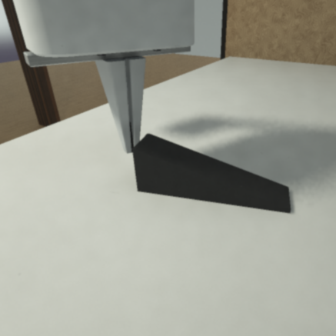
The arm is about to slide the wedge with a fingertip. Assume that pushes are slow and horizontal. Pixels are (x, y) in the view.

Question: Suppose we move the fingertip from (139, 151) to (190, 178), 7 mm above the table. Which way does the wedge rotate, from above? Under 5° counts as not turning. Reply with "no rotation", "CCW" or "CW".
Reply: CCW
